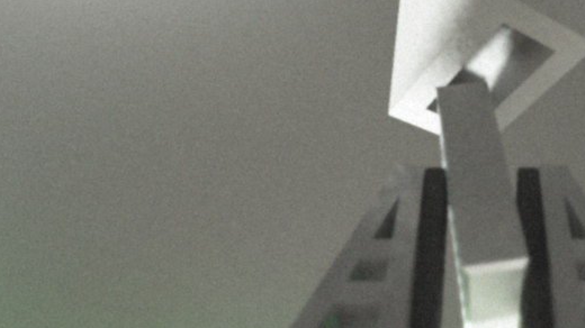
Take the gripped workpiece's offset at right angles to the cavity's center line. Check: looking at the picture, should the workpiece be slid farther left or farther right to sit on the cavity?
Farther right
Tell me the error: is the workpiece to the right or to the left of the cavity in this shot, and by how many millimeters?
To the left, 3 millimeters
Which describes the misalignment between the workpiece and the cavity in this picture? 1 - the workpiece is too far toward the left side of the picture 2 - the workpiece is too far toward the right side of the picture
1
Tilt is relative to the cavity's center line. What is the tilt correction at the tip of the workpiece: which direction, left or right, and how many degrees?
Right, 7°
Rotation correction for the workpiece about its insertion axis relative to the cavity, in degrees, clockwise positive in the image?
+35
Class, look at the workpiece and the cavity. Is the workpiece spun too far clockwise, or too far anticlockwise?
anticlockwise
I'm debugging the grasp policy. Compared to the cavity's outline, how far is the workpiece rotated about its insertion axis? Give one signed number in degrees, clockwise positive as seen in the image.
-35°
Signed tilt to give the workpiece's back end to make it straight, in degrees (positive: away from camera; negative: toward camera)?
+2°
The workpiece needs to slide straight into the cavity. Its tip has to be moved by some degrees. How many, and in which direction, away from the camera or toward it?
2 degrees, toward the camera.
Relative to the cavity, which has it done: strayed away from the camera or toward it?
away
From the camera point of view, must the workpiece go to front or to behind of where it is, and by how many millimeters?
To front, 5 mm
